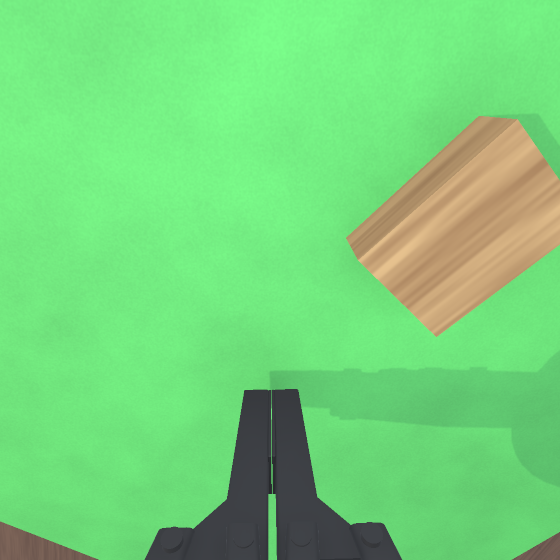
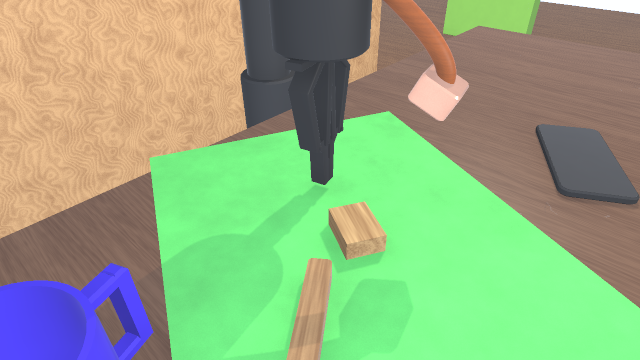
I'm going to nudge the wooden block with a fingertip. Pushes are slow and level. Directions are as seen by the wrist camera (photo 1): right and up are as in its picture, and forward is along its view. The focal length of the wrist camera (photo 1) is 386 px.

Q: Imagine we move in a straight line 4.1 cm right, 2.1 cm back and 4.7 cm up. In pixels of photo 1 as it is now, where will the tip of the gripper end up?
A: [414, 265]

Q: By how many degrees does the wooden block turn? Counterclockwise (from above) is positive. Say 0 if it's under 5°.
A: 0
